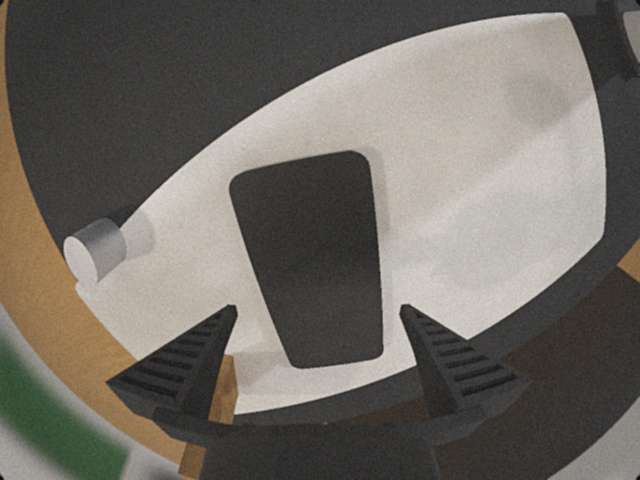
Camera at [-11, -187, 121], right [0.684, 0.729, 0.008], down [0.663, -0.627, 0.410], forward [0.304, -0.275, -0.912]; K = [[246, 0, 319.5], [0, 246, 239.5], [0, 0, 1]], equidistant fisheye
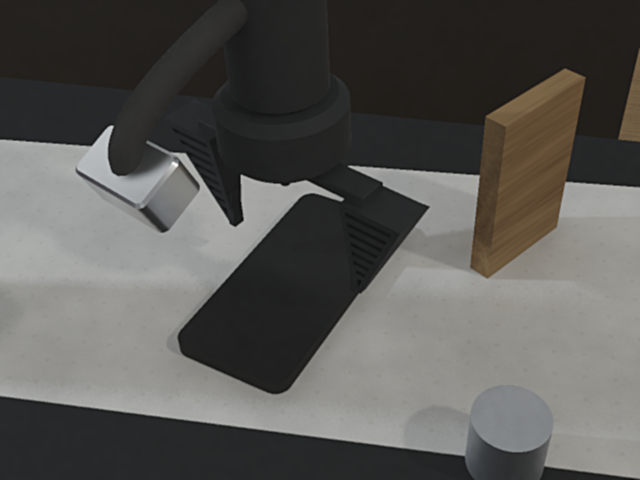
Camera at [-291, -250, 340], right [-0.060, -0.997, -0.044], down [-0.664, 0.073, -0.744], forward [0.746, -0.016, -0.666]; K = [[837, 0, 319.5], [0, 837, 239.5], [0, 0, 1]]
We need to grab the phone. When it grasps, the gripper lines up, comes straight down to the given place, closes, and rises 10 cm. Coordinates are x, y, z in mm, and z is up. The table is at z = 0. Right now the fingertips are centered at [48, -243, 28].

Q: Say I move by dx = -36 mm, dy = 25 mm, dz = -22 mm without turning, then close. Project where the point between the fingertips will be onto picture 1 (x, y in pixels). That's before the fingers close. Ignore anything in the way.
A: [305, 213]

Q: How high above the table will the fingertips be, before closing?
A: 6 mm

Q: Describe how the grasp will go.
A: It's held firmly, and lifts cleanly.
